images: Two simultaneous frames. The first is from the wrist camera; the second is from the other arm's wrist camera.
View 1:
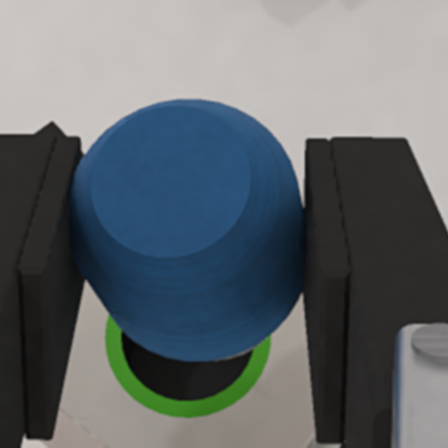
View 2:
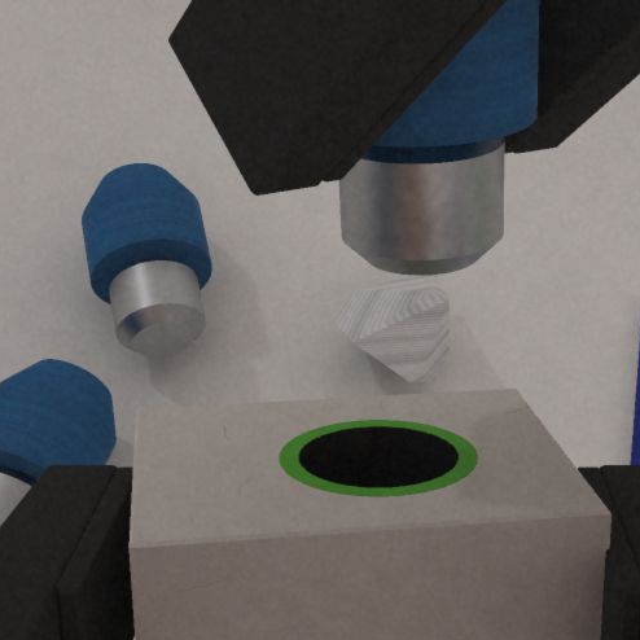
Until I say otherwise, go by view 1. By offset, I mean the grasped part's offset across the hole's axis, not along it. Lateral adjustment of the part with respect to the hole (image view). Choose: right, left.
Left
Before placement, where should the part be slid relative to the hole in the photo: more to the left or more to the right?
It should be slid more to the left.
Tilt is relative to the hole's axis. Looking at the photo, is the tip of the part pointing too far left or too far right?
It's pointing too far right.
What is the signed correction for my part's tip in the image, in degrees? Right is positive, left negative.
-6°
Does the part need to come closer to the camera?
No.
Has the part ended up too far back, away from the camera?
No
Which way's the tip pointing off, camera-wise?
Away from the camera.
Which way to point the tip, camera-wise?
Toward the camera.
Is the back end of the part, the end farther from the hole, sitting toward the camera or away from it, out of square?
Toward the camera
